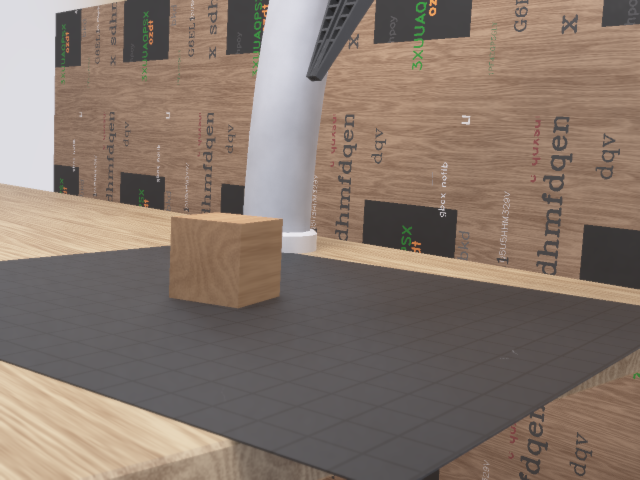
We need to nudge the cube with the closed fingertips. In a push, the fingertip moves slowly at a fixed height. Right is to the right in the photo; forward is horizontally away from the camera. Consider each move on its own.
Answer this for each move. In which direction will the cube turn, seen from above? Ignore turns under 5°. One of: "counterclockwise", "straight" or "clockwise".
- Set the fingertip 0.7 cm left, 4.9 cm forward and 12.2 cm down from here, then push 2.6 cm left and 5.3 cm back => clockwise
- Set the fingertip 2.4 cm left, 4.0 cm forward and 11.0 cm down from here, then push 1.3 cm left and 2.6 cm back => clockwise
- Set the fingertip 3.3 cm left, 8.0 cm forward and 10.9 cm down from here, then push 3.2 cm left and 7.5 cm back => counterclockwise
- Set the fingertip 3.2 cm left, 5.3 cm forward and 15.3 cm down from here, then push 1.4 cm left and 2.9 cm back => straight
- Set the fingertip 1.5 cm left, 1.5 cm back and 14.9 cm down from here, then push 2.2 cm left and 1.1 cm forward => straight
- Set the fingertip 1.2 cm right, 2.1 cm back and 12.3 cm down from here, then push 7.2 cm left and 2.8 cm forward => straight
